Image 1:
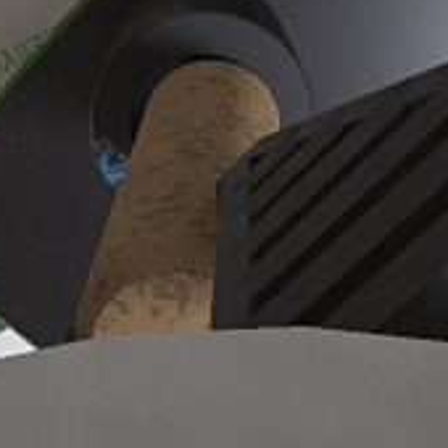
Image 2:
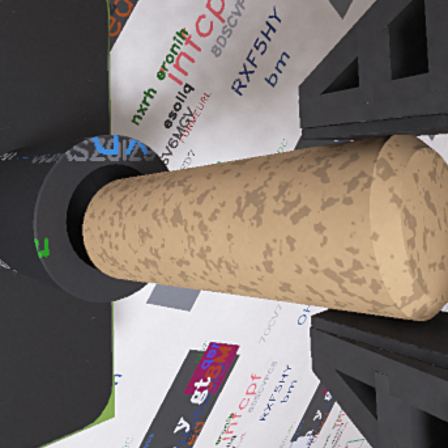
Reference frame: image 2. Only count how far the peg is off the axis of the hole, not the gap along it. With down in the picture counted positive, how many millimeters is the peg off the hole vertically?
2.0 mm
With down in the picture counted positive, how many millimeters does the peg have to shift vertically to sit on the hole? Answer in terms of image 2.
-2.0 mm
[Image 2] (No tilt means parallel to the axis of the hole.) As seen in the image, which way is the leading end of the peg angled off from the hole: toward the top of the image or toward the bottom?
bottom
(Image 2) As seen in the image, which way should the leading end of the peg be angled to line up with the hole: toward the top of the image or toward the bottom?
top
